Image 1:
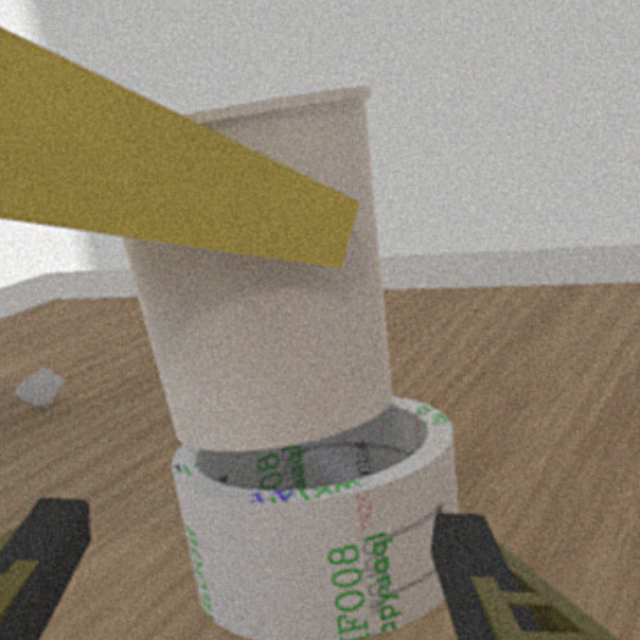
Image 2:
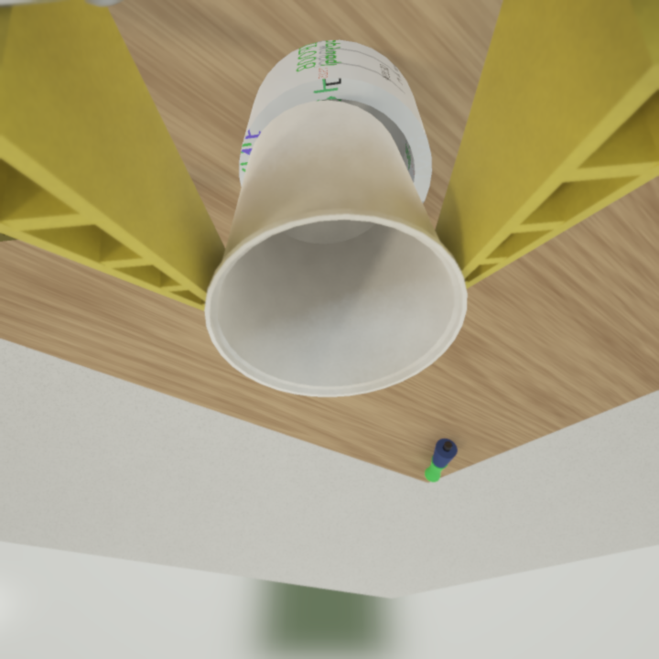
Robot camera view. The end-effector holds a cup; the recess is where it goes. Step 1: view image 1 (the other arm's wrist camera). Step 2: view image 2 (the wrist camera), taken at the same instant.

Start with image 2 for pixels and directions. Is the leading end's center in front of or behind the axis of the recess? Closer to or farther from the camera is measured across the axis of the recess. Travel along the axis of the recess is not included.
In front

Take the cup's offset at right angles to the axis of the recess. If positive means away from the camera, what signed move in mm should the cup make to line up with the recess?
+6 mm

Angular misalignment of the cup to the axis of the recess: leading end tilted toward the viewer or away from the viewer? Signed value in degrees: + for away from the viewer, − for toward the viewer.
1

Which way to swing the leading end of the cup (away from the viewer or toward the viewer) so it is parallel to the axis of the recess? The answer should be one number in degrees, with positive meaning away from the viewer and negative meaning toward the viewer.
-1

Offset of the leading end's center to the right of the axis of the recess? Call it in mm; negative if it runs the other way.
-4

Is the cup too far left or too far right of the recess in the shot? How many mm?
Left, 4 mm
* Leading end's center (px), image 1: [283, 411]
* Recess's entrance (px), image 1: [311, 441]
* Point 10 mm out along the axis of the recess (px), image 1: [305, 405]
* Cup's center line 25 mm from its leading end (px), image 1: [265, 313]
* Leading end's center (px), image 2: [324, 181]
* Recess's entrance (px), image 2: [335, 182]
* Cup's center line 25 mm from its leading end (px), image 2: [328, 221]
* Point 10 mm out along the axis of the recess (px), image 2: [335, 196]
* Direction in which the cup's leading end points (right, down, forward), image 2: [-0.05, -0.74, 0.67]
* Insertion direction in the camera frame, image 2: [0.00, -0.76, 0.65]
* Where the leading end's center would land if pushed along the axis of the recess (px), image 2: [325, 166]
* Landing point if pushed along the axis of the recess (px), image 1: [289, 450]

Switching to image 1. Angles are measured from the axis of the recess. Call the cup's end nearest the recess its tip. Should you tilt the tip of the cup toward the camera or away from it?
away
